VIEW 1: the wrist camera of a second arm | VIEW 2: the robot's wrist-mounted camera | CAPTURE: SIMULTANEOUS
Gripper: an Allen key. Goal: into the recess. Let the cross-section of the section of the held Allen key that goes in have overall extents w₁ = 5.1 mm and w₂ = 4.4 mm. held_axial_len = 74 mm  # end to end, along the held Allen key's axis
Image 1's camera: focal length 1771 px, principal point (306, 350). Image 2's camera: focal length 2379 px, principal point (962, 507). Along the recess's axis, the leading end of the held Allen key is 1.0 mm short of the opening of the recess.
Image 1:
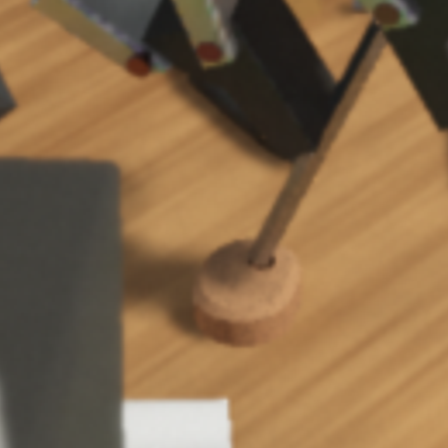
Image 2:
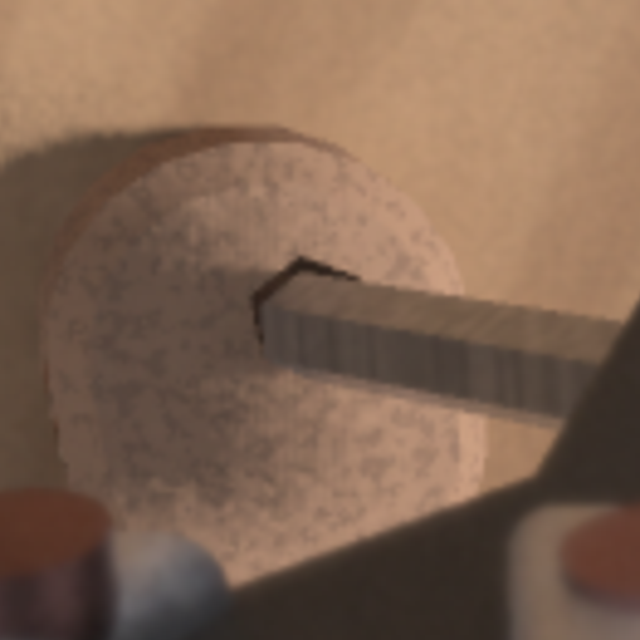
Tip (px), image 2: (300, 325)
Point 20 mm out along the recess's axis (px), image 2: (394, 415)
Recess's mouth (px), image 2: (311, 317)
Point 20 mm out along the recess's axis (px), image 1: (257, 179)
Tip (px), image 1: (258, 257)
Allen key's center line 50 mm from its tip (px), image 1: (359, 69)
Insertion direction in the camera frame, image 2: [-0.41, -0.26, 0.88]
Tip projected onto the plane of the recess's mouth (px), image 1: (258, 261)
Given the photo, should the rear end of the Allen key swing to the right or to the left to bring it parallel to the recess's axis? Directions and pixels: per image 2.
Left
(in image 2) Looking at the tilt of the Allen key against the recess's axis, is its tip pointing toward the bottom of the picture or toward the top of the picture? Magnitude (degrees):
Down, 3°
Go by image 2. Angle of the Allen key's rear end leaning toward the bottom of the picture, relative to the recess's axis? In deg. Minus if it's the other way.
-3
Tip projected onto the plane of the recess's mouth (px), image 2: (297, 321)
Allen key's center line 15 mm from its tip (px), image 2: (496, 360)
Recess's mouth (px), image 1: (262, 261)
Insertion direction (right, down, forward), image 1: [0.03, 0.73, 0.68]
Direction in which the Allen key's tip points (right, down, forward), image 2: [-0.74, -0.15, 0.66]
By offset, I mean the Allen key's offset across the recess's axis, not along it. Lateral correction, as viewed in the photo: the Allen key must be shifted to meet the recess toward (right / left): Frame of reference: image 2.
Right
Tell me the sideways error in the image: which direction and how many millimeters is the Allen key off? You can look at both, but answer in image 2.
Left, 0.7 mm
